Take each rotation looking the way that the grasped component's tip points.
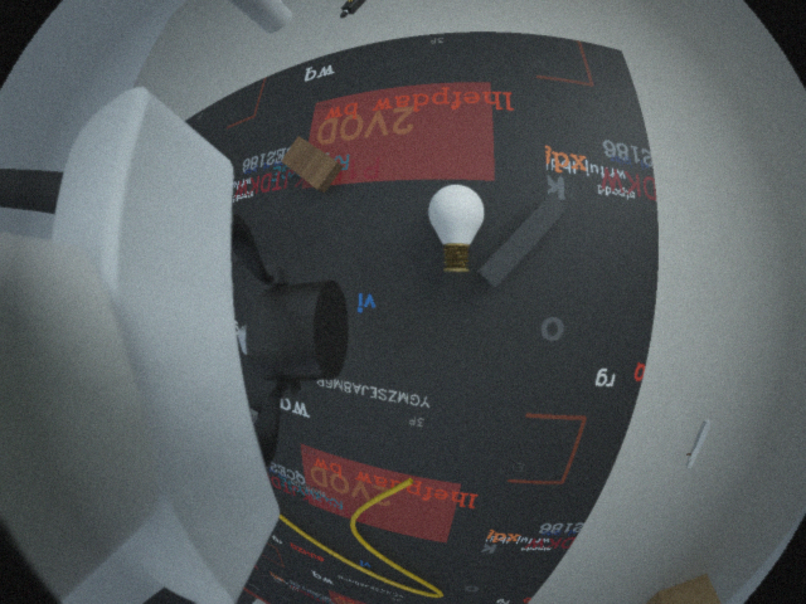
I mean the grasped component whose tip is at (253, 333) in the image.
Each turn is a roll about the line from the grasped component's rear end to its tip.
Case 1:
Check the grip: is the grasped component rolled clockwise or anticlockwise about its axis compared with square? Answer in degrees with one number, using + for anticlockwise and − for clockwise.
17
